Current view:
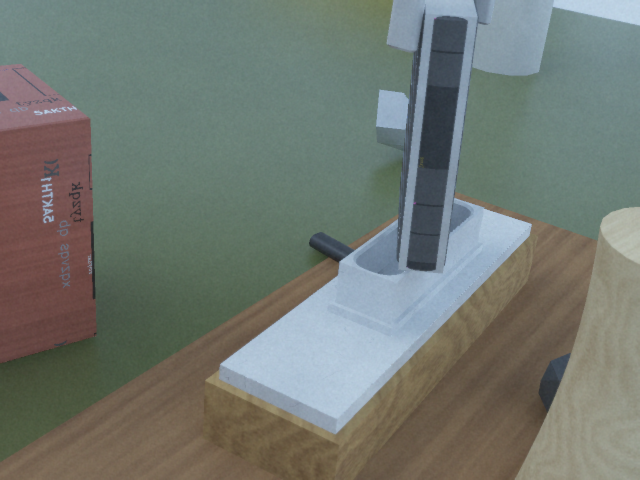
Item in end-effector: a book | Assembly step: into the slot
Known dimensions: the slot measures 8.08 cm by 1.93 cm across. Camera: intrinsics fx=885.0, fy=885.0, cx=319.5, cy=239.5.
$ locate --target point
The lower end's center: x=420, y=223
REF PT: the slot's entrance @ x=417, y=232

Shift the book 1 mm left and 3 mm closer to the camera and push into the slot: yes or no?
No. That move goes the wrong way. Swing the book's tail end 2.3 degrees right, pivoting on its lower end. Twist it 25.9 degrees clockwise, as seen from its tail end. Move the book 1 mm left and 3 mm farther from the camera. Then slide it straight in.

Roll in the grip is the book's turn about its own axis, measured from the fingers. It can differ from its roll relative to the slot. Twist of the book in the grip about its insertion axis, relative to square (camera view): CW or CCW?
CCW

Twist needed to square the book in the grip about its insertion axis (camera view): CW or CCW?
CW

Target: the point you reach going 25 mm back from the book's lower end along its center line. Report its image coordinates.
x=427, y=167

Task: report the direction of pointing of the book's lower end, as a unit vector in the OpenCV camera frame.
[-0.05, 0.88, 0.47]

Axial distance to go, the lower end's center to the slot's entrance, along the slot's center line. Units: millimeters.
6 mm

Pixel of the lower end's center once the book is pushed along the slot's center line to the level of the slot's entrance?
x=418, y=235

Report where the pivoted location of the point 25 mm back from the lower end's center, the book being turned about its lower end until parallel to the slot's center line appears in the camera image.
x=429, y=167

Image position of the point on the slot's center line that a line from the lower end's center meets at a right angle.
x=419, y=220
